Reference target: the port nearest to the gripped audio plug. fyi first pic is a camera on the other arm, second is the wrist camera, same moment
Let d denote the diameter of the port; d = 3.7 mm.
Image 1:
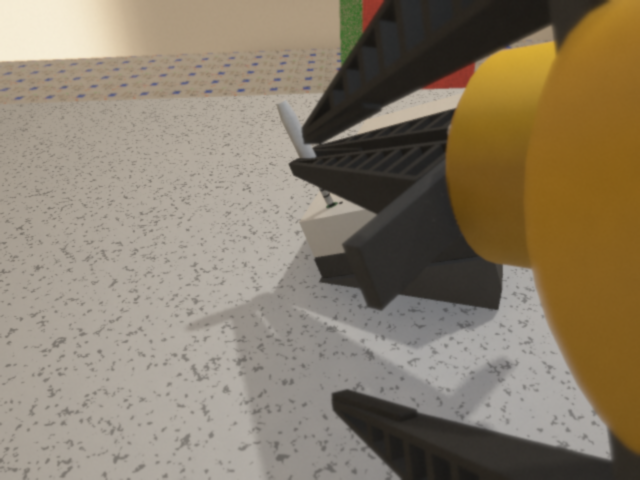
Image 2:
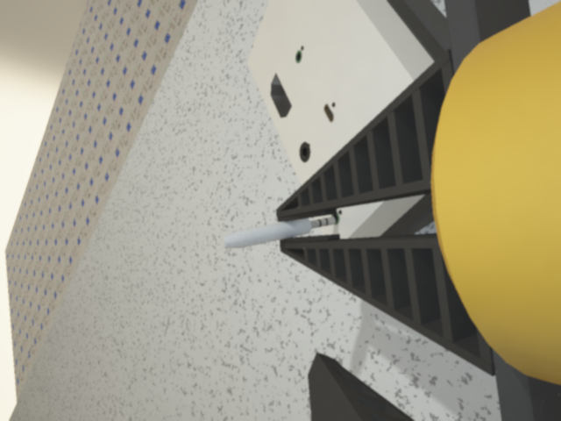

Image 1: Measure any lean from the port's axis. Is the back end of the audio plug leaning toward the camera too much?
Yes
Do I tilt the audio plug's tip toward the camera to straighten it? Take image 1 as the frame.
Yes.
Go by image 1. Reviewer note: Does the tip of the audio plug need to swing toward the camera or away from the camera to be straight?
The tip needs to swing 3° toward the camera.
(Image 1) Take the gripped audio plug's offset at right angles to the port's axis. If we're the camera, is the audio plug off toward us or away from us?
toward us
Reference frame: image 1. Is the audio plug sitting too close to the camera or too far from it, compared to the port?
Too close
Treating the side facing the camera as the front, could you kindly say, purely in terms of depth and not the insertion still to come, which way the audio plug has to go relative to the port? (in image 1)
Toward the back
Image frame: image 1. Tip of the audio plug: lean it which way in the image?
Left
